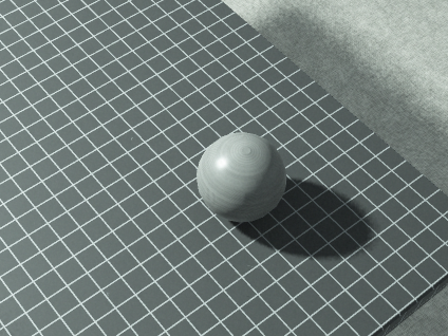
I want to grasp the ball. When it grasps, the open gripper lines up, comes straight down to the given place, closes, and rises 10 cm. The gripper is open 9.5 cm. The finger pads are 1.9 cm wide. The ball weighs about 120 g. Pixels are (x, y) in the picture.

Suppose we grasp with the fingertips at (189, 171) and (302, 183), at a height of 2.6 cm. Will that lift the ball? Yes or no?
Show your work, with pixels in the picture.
Way in: clear.
The fingers overlap it by 4.7 cm from their tips.
Width at the pads: 7.3 cm
Once gripped, the pads press on it head-on.
Weight: about 120 g
Center of mass: (241, 177), 0.7 cm horizontally from the middle of where it's gripped
The pads can hold that.
Answer: Yes
